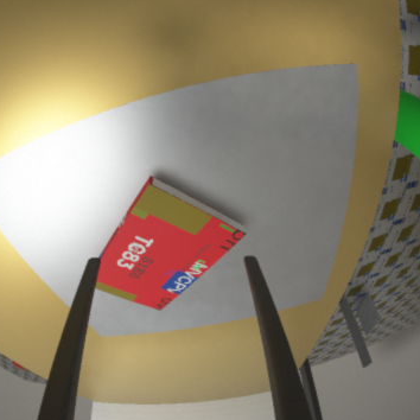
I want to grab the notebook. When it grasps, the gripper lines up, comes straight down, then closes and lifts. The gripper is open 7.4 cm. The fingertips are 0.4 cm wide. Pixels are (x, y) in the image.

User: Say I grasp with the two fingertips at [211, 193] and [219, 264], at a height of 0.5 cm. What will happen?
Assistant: It slips out as the fingers close.
